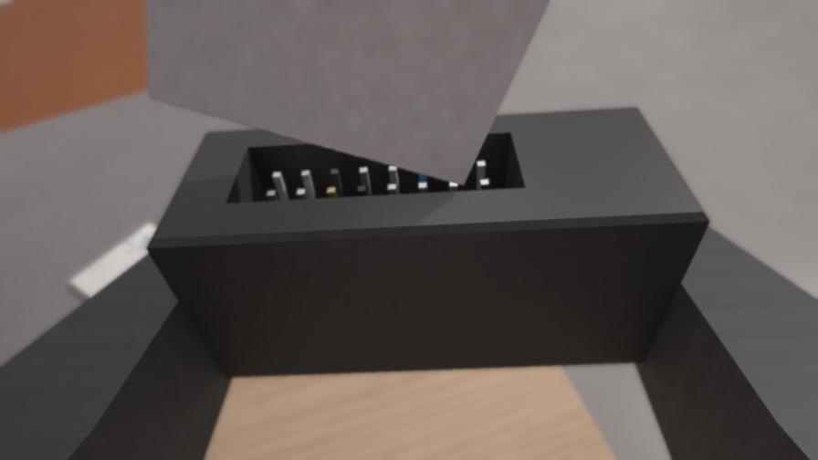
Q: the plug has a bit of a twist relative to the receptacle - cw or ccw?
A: cw

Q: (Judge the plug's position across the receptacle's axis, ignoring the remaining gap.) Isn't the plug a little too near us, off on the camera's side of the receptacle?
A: No

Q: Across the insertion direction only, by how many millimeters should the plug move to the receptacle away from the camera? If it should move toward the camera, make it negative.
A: -1.0 mm

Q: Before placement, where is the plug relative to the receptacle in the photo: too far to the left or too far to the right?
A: It's too far to the left.

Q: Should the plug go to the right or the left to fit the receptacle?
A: It should go to the right.

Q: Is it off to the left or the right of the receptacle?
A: left

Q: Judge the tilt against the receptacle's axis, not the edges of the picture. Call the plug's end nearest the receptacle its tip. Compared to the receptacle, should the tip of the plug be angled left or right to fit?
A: Right.

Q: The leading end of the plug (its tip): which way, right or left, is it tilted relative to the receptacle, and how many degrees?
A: Left, 21°
